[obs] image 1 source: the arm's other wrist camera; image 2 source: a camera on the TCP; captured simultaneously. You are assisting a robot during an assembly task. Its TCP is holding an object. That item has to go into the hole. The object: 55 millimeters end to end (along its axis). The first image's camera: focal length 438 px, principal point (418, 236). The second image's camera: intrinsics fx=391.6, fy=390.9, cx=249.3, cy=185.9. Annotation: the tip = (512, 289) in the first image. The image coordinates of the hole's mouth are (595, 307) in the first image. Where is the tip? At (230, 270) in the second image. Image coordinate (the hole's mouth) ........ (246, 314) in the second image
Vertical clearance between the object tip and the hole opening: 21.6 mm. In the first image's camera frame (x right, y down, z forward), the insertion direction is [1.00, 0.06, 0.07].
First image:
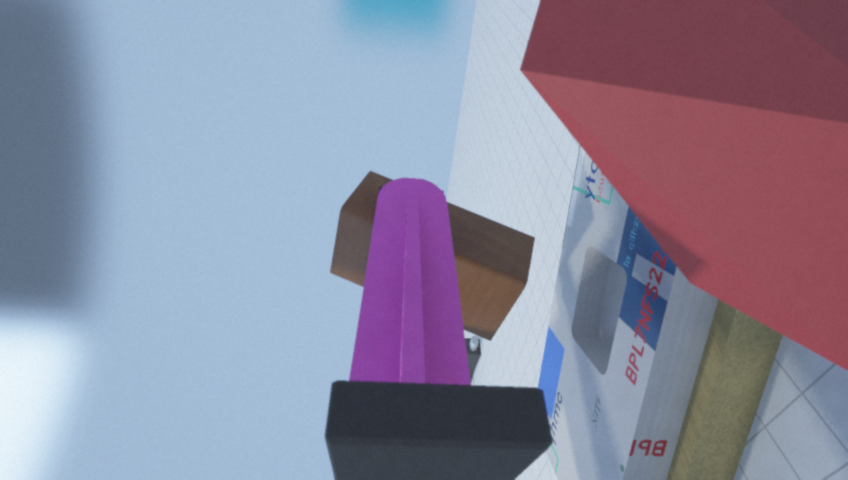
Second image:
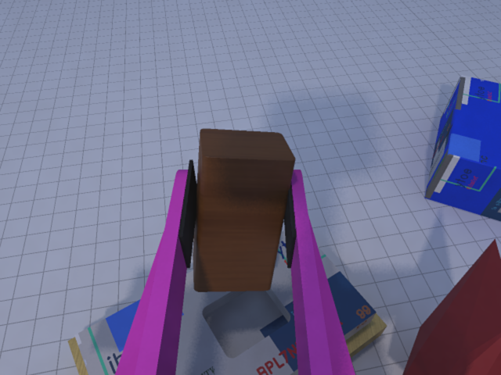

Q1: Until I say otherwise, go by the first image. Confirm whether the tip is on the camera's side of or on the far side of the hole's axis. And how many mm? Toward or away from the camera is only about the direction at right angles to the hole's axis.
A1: 10.0 mm to the far side
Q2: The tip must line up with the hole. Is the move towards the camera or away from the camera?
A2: Towards
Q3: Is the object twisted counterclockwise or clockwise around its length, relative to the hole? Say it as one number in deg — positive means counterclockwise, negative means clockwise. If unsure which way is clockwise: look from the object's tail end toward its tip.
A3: -26
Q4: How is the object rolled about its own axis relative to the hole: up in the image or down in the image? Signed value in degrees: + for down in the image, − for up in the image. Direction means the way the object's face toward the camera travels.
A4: 26
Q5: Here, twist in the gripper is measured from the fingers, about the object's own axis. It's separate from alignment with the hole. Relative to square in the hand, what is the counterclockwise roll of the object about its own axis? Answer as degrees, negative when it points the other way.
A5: 8
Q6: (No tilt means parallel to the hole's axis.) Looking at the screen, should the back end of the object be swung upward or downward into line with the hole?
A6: downward
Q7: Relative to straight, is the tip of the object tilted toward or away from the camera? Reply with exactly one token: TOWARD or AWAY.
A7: TOWARD
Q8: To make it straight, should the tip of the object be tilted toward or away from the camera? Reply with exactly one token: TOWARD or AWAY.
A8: AWAY
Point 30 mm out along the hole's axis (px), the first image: (492, 302)
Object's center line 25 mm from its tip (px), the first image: (437, 258)
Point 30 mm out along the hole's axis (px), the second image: (245, 281)
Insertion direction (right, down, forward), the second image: [0.00, 0.65, 0.76]
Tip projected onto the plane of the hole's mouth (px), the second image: (232, 295)
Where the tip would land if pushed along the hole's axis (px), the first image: (580, 293)
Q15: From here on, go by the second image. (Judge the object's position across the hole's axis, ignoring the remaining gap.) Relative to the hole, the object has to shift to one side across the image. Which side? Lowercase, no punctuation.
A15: right
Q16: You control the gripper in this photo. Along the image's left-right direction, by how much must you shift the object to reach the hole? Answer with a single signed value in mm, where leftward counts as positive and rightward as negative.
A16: -5.5 mm
